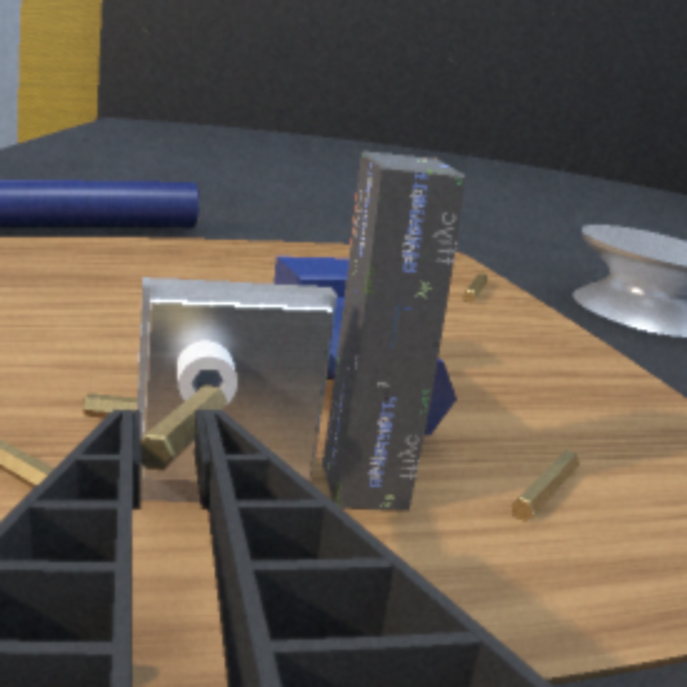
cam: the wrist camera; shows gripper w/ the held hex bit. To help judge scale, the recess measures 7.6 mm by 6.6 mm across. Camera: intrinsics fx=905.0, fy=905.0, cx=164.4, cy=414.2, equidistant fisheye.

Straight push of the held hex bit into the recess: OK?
No. Swing the held hex bit's rear end 16 deg to the right and 14 deg away from the viewer, pivoting on its tip. Twist it 2 deg clockwise, as seen from its rear end. Then slide it straight in.
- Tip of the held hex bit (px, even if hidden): (211, 400)
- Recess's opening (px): (208, 383)
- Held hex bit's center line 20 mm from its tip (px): (186, 423)
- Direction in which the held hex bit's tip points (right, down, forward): [0.28, -0.23, 0.93]
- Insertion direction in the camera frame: [-0.03, -0.41, 0.91]
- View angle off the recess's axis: 23 deg
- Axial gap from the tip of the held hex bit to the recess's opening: 8.9 mm
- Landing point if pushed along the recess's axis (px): (208, 383)
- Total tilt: 21 deg
